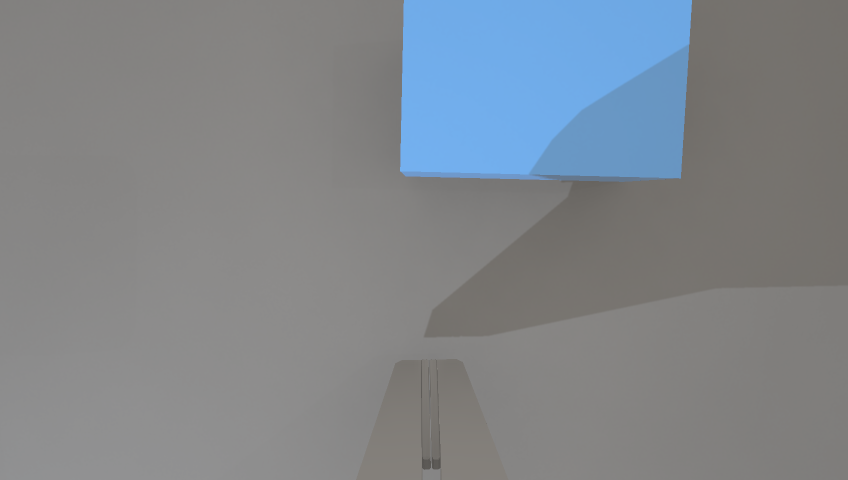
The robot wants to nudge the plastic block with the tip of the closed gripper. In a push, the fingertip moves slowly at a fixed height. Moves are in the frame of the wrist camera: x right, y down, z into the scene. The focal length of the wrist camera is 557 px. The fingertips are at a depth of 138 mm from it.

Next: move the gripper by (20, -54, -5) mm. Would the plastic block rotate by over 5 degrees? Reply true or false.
false
